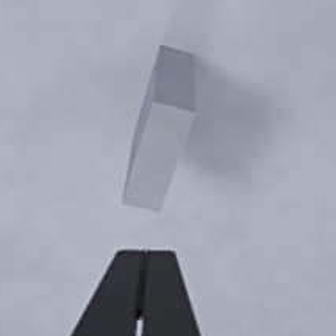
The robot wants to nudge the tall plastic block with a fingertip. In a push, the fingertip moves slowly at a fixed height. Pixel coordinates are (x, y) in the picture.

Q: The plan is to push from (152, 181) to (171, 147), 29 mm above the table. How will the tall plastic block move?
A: It slides, and turns counterclockwise by about 15° (seen from above).
